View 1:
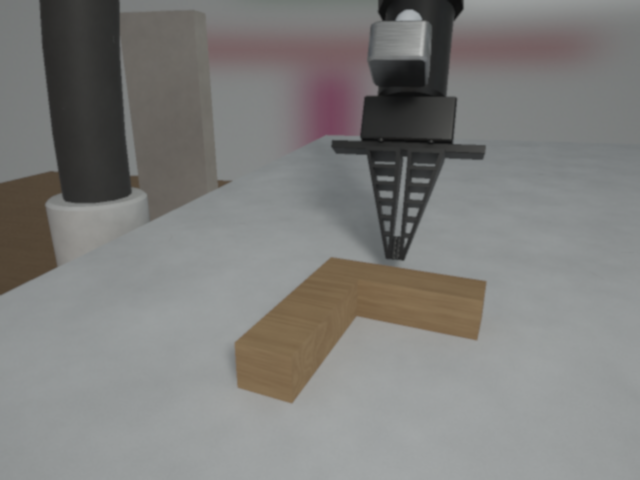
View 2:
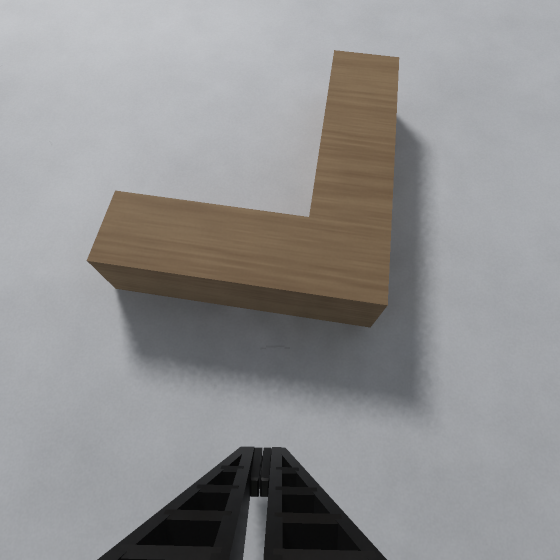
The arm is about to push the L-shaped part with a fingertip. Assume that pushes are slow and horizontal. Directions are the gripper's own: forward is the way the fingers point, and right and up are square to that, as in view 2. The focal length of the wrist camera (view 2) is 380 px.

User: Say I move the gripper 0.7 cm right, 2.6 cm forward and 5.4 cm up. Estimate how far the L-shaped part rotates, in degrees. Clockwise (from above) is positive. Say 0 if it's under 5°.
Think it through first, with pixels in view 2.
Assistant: The push goes from [263, 455] to [291, 265].
In view 2, it goes mostly up.
The center of mass is at [299, 204].
The push's line passes through the center of mass.
Pushing up, through the center of mass, slides it with almost no turn.
Answer: 0
